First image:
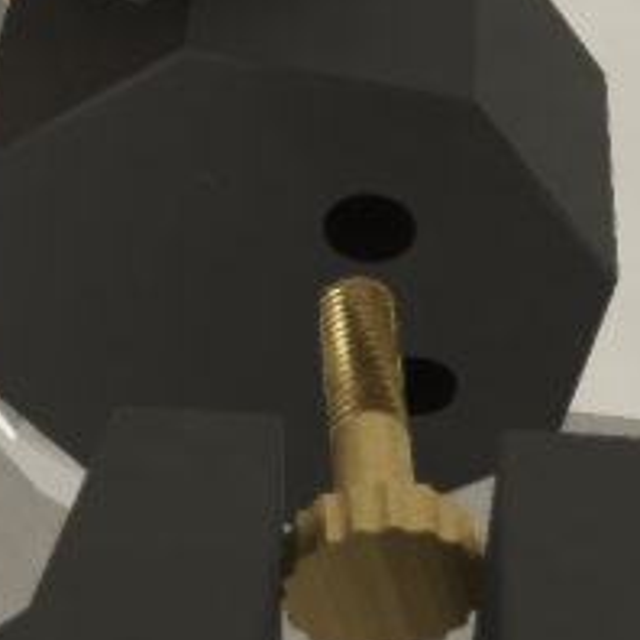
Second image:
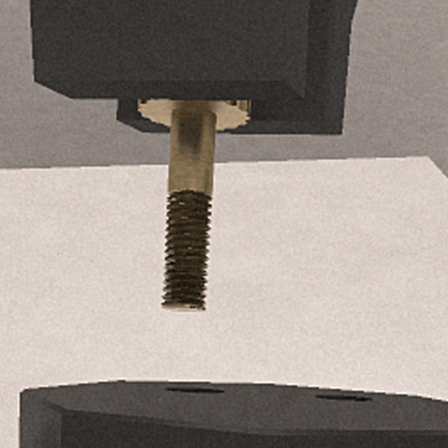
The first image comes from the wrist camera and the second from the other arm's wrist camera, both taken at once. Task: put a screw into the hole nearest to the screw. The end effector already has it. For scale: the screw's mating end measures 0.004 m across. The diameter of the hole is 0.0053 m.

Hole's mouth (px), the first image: [369, 229]
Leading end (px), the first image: [355, 302]
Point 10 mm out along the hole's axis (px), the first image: [361, 359]
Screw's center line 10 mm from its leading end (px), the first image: [369, 442]
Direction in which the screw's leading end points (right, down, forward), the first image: [-0.11, -0.72, 0.69]
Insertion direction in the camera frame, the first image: [0.01, -0.73, 0.68]
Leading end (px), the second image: [183, 309]
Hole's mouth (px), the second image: [194, 390]
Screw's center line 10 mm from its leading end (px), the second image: [189, 192]
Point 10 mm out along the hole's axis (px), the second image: [199, 273]
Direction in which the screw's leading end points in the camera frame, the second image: [-0.05, 1.00, 0.00]
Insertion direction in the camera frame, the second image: [-0.05, 0.99, 0.12]
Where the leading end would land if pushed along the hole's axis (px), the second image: [180, 389]
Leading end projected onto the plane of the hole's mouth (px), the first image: [361, 213]
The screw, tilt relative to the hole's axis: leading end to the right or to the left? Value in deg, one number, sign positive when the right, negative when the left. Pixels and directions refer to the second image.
-1
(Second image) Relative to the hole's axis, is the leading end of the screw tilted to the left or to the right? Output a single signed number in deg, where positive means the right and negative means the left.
-1
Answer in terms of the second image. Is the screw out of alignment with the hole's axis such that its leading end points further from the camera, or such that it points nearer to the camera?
Nearer
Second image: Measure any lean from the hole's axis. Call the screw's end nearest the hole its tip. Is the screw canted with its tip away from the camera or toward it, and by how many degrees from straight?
Tip toward the camera, 7°
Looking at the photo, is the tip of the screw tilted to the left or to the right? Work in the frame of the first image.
To the left.
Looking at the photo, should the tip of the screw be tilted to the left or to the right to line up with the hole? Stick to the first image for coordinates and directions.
To the right.
